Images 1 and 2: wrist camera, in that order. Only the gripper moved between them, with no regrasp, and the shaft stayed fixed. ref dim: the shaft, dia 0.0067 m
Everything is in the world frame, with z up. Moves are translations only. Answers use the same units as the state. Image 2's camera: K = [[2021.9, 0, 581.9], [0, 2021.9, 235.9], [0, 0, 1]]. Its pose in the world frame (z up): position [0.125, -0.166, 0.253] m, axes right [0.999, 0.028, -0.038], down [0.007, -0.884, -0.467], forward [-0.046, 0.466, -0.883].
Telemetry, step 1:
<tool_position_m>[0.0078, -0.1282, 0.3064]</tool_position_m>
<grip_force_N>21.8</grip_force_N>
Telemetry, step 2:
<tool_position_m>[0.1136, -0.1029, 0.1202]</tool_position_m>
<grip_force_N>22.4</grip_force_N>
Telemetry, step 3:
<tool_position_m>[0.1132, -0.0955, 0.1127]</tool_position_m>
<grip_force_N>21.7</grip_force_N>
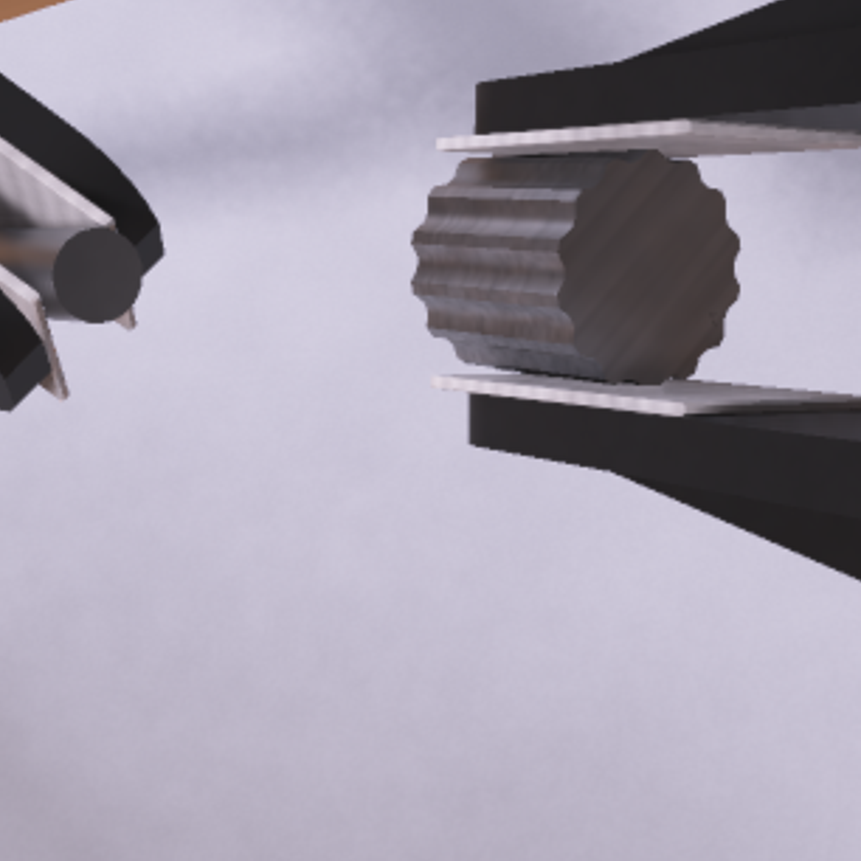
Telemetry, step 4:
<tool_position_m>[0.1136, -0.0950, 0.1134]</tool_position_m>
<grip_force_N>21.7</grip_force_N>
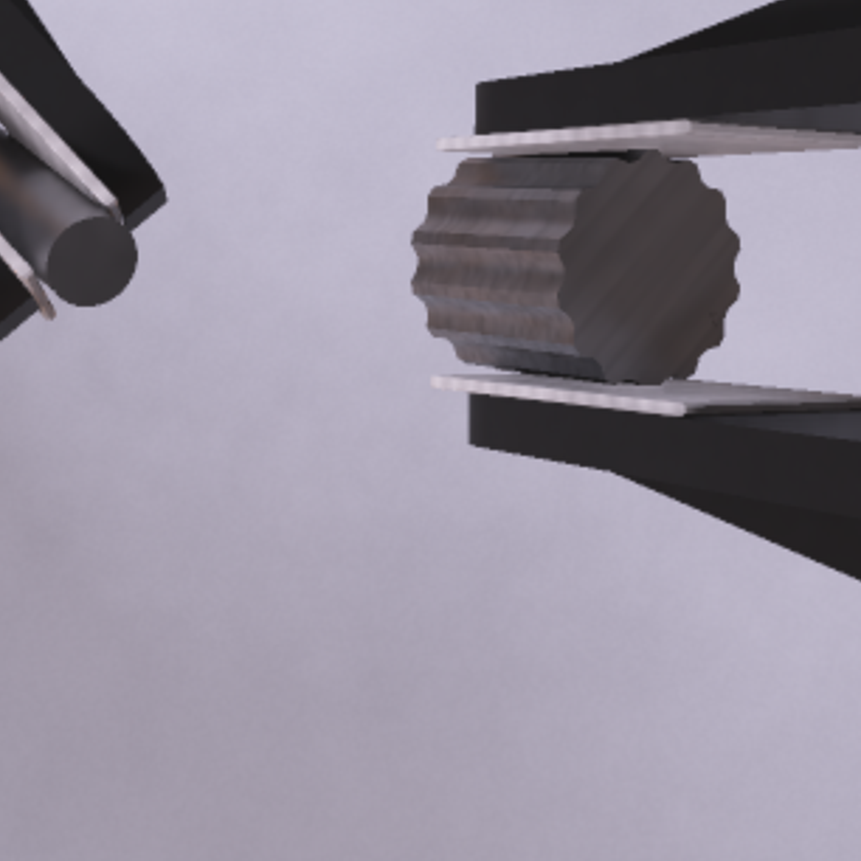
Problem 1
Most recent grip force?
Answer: 21.7 N
